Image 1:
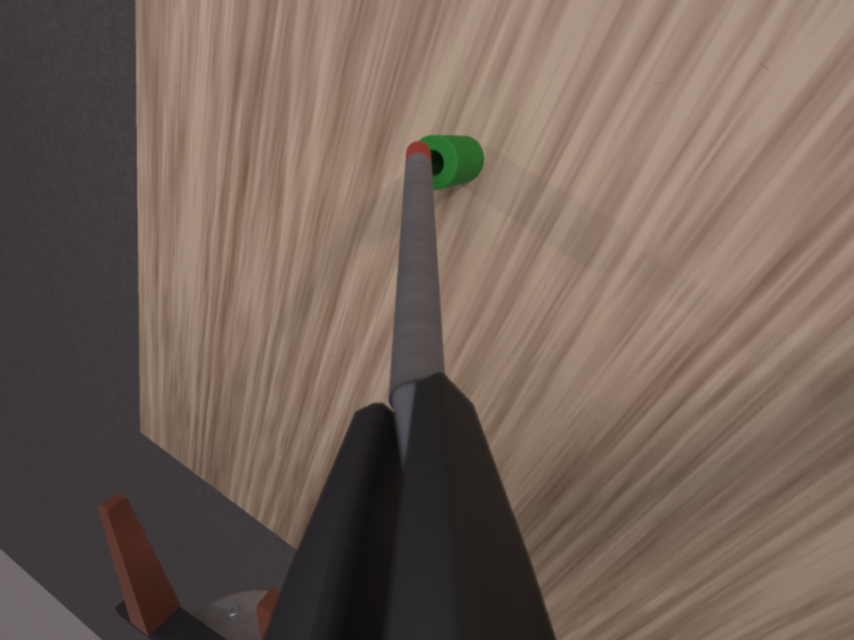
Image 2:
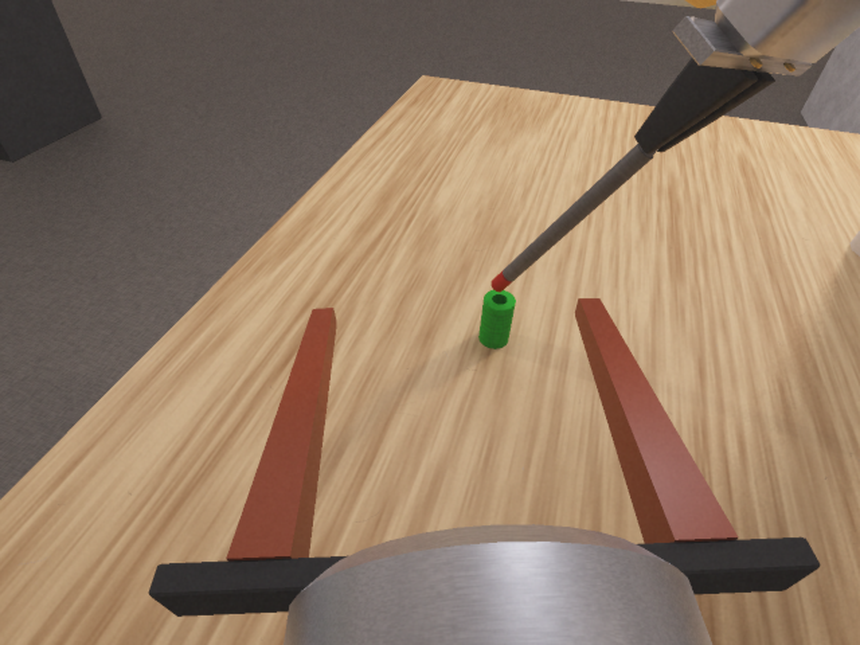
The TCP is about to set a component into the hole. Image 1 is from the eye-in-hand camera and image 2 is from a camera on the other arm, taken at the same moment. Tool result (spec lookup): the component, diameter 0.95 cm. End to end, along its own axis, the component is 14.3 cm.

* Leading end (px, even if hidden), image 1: (418, 153)
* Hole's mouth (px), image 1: (432, 163)
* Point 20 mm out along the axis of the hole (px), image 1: (410, 165)
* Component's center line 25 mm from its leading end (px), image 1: (418, 177)
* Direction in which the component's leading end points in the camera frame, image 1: [-0.03, -0.65, 0.76]
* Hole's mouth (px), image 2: (499, 299)
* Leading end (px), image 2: (496, 286)
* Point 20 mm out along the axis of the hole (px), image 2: (503, 274)
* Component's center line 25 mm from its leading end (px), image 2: (519, 265)
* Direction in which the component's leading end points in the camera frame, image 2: [-0.45, 0.45, 0.77]
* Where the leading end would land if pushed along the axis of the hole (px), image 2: (494, 295)
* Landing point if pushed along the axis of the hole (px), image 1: (426, 152)
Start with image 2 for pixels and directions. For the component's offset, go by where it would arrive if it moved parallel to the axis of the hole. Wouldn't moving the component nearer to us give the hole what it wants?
Yes
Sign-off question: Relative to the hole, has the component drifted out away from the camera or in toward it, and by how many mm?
Out away from the camera, 3.0 mm
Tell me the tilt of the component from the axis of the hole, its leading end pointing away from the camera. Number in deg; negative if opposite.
+10
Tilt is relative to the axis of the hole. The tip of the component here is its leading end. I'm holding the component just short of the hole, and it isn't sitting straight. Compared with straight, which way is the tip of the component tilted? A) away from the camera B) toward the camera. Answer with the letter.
A
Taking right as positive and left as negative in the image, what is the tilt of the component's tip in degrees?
-28°
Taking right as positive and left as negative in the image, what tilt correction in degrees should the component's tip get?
28°
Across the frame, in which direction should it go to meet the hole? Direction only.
right
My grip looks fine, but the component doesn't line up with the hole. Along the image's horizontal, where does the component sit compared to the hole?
To the left of it.
